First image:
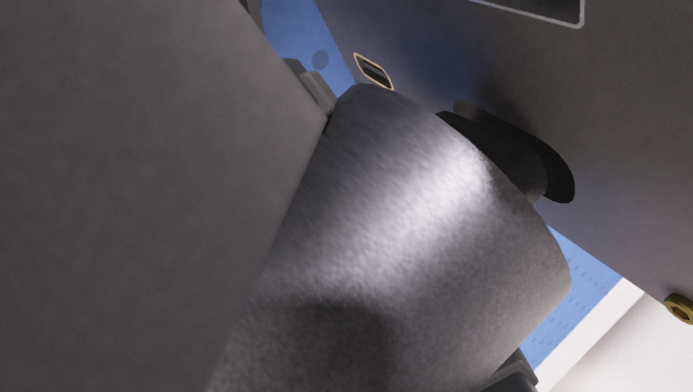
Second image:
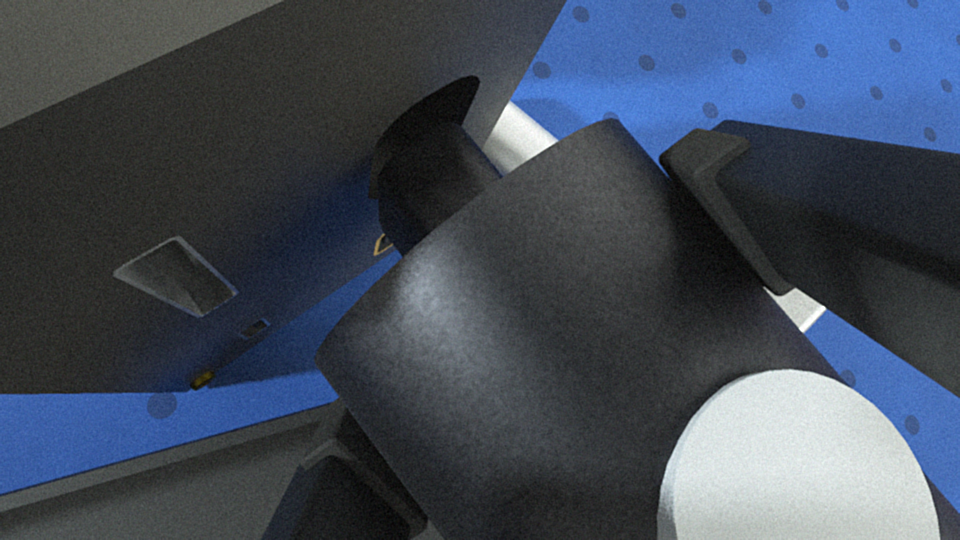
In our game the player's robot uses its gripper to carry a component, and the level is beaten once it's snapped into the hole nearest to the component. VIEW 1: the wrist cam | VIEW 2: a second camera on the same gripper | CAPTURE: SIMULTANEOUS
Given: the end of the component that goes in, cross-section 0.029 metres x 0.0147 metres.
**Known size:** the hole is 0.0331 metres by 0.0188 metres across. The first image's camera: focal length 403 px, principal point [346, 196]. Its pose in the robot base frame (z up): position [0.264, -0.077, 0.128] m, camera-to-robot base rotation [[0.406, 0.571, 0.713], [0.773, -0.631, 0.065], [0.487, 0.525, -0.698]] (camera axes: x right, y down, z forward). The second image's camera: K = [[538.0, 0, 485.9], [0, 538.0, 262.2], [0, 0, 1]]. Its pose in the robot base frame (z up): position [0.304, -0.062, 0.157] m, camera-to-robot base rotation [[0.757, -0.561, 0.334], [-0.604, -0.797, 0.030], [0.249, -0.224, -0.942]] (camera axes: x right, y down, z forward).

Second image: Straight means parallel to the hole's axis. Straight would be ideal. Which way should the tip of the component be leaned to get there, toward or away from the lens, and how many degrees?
Toward the lens, 5°
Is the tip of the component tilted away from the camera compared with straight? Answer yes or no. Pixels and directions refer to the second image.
yes
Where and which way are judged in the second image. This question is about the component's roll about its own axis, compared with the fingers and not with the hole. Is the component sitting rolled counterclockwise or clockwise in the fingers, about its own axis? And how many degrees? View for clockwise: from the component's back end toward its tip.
30 deg clockwise
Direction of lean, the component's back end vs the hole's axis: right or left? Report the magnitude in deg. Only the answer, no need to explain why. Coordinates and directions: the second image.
2 deg right
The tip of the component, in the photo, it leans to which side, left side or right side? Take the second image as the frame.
left
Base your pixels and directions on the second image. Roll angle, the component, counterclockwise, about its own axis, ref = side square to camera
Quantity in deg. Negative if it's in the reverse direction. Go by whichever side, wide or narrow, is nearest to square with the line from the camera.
-17
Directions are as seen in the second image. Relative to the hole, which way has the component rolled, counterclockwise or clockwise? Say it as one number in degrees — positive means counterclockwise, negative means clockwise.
+2
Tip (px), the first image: [488, 148]
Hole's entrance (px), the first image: [507, 149]
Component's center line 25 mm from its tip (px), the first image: [403, 229]
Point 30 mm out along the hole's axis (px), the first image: [400, 238]
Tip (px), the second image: [415, 179]
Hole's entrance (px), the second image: [419, 145]
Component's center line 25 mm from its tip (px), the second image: [515, 305]
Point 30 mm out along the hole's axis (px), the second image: [535, 297]
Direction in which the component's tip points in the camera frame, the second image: [-0.62, -0.78, 0.11]
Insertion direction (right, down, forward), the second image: [-0.60, -0.80, 0.03]
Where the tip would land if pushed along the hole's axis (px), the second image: [399, 159]
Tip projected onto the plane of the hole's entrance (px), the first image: [502, 136]
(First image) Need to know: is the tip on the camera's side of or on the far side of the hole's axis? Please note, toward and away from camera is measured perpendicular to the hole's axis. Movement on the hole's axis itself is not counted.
Camera's side
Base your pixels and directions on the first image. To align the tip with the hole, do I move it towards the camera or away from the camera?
Away
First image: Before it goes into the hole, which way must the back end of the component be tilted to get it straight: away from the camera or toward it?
The back end must be tilted 3° away from the camera.
